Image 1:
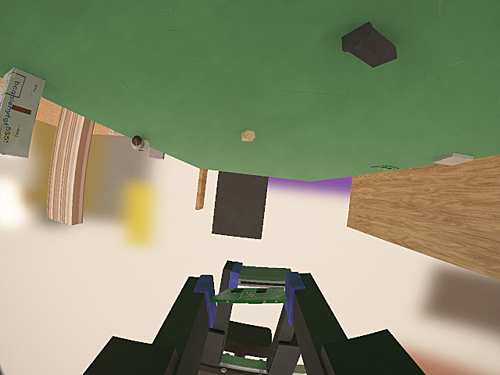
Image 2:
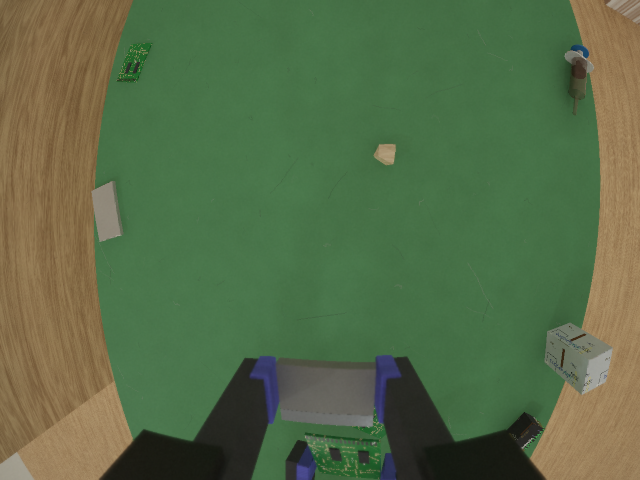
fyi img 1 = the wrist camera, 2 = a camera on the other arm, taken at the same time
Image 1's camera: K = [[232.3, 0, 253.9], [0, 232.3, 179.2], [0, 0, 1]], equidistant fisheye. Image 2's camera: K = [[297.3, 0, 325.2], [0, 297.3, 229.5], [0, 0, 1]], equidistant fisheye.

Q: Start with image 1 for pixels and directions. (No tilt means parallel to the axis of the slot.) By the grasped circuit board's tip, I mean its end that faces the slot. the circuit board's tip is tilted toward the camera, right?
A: no
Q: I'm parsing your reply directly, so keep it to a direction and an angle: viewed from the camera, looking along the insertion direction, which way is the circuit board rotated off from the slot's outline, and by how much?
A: counterclockwise 6°
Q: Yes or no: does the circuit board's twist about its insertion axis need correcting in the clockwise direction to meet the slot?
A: Yes
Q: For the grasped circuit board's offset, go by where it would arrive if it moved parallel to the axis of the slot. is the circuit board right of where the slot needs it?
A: no
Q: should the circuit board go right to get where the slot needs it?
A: yes
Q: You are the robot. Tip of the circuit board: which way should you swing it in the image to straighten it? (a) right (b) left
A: b
